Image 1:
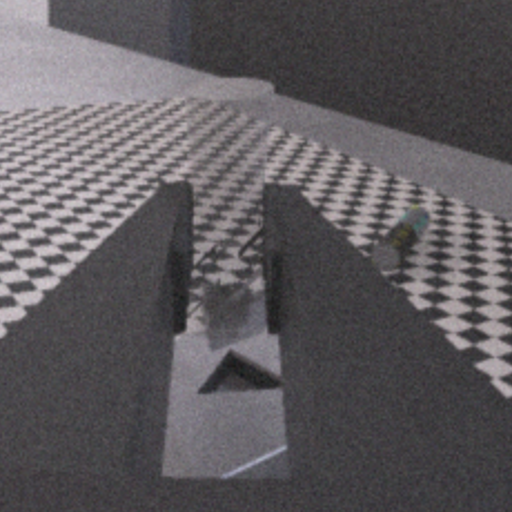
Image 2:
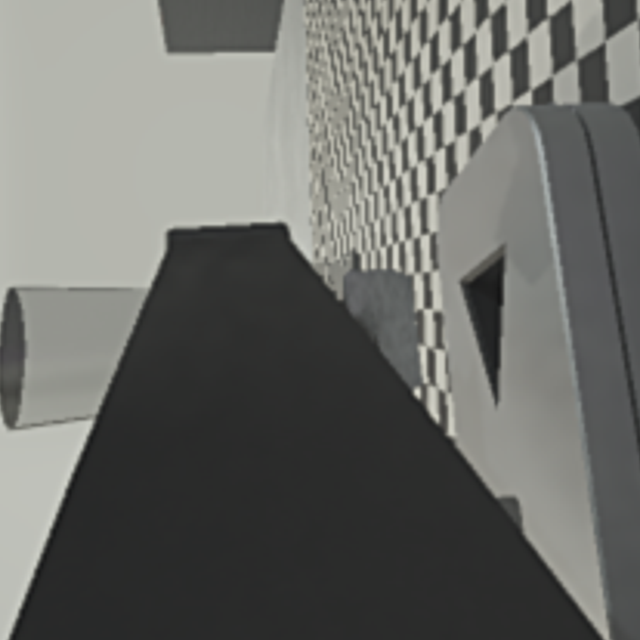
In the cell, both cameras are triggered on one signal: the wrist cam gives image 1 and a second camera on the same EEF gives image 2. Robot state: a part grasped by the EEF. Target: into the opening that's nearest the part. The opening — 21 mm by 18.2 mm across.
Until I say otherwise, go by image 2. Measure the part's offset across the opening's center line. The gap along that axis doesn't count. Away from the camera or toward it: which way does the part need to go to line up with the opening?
toward
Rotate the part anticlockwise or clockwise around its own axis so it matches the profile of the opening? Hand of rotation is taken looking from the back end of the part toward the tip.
clockwise
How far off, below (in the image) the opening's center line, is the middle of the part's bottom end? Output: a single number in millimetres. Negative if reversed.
2.8
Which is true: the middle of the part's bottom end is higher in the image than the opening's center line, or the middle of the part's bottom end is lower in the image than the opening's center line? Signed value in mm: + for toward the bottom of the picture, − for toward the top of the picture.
2.8
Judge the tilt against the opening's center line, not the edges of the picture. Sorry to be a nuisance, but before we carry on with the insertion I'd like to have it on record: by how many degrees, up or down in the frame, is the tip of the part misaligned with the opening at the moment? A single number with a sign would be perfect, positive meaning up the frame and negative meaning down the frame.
+3°
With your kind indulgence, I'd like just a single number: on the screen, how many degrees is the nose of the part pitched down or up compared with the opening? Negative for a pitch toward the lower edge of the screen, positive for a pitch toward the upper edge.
+3°
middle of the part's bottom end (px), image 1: [226, 334]
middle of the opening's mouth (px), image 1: [242, 375]
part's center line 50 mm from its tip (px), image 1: [229, 118]
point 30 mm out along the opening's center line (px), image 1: [248, 254]
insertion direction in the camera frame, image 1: [-0.04, 0.98, 0.20]
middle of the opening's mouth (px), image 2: [486, 311]
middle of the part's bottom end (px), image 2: [410, 332]
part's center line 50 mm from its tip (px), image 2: [56, 354]
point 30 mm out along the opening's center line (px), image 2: [269, 314]
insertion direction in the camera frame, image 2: [1.00, -0.02, -0.01]
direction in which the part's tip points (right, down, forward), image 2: [1.00, -0.06, 0.01]
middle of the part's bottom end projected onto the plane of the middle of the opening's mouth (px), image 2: [481, 331]
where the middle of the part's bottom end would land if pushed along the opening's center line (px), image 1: [225, 373]
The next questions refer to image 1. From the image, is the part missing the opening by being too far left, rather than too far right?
Yes
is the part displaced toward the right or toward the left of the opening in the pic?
toward the left
